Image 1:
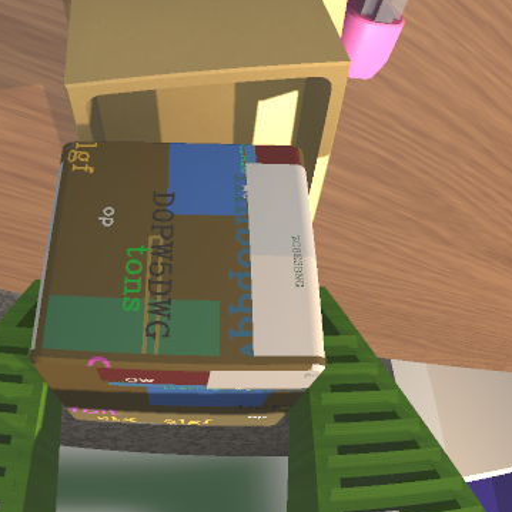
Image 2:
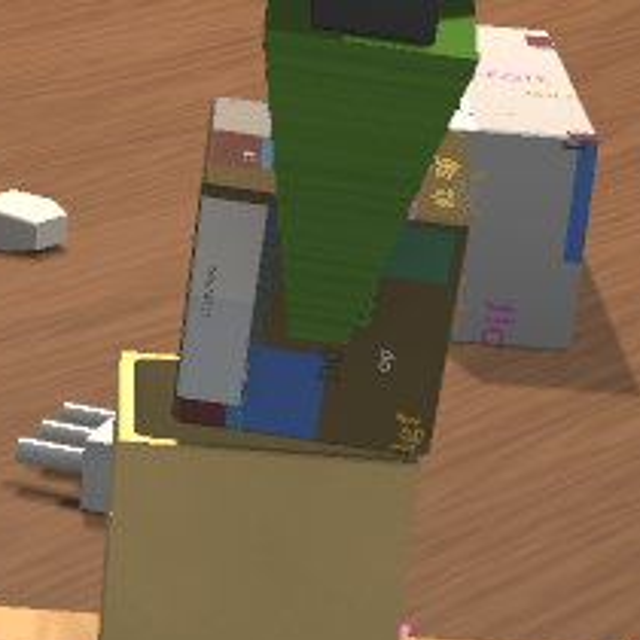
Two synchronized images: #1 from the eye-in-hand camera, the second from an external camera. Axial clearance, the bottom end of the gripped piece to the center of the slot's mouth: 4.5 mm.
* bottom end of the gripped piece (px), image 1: [181, 207]
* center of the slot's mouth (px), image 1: [211, 165]
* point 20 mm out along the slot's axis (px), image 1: [226, 270]
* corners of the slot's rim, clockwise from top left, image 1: [82, 96], [334, 75], [303, 217], [116, 234]
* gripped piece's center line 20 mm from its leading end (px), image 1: [178, 317]
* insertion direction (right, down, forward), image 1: [-0.04, -0.80, 0.60]
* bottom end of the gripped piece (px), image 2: [302, 389]
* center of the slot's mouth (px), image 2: [264, 405]
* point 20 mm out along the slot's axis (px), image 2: [277, 266]
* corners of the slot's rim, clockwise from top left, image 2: [134, 356], [386, 376], [402, 457], [134, 436]
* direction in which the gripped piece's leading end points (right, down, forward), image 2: [-0.13, 0.80, 0.58]
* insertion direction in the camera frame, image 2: [-0.09, 0.86, 0.50]
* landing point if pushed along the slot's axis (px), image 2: [299, 420]
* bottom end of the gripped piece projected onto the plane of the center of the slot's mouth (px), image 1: [179, 186]

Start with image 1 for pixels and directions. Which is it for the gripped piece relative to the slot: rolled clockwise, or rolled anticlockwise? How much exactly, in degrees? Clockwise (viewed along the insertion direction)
3° clockwise

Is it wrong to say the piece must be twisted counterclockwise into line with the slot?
No

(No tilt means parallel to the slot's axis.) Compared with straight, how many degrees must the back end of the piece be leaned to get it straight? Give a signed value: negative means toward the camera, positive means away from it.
-2°

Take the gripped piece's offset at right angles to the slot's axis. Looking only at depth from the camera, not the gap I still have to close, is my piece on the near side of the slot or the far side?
It's on the far side.

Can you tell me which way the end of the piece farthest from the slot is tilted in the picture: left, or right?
Left

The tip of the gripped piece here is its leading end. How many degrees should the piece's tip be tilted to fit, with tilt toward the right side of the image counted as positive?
-6°
